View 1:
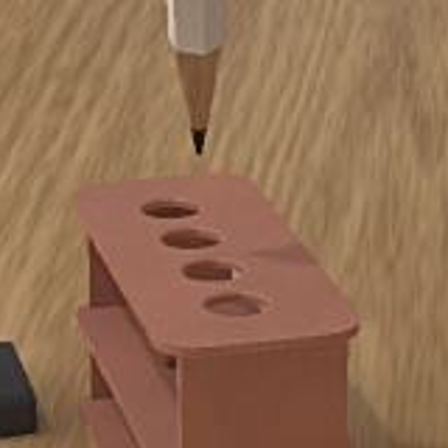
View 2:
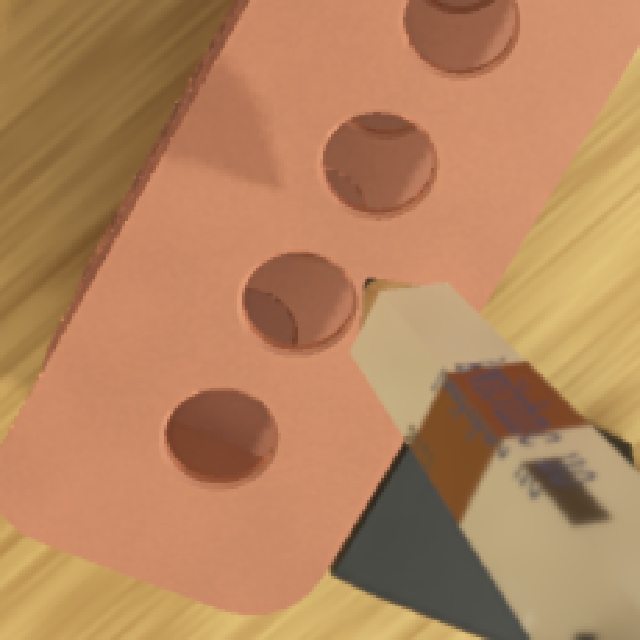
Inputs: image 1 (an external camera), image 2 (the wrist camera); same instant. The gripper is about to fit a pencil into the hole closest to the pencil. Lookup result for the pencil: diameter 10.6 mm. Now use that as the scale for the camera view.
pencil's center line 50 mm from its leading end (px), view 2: [490, 434]
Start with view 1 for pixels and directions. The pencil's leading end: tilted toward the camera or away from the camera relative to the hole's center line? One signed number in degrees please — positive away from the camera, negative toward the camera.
17
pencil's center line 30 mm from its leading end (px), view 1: [197, 7]
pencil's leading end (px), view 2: [369, 283]
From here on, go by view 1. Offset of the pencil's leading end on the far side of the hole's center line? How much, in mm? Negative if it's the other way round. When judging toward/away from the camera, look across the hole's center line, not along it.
2.8
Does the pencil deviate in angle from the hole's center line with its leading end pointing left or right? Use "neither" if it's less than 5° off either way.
neither
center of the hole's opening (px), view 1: [213, 269]
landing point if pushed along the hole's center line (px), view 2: [378, 198]
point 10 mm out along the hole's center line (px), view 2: [373, 201]
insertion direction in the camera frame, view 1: [0.04, 0.87, 0.49]
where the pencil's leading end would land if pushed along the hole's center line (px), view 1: [199, 264]
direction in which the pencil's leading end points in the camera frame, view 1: [0.07, 0.69, 0.72]
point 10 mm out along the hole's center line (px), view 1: [213, 217]
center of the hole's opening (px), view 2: [377, 165]
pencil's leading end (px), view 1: [199, 153]
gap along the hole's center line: 21.0 mm
